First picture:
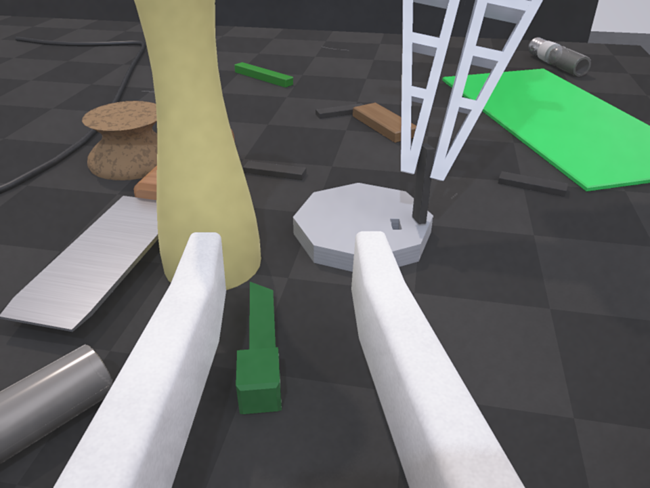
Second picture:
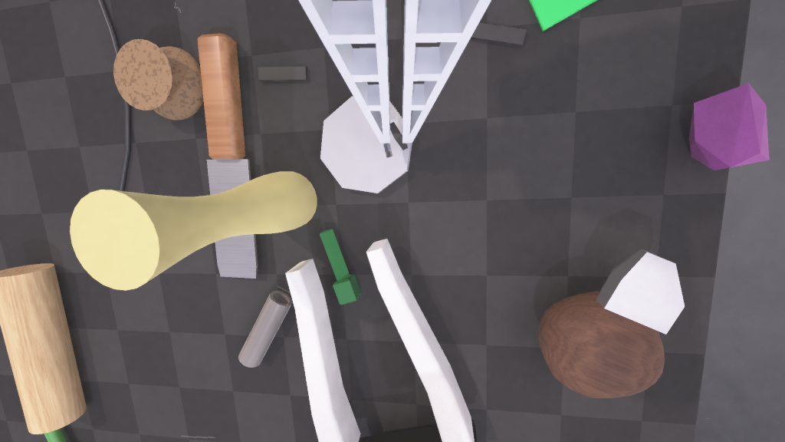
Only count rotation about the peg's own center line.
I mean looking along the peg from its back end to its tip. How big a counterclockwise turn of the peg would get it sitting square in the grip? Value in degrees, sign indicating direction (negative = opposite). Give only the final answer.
-25
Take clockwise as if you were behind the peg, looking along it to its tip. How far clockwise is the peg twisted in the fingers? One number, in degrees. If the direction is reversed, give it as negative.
-25
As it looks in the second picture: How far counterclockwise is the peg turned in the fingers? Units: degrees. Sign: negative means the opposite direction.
+25
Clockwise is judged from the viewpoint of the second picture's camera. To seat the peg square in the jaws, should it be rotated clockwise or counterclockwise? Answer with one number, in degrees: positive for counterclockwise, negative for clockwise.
-25
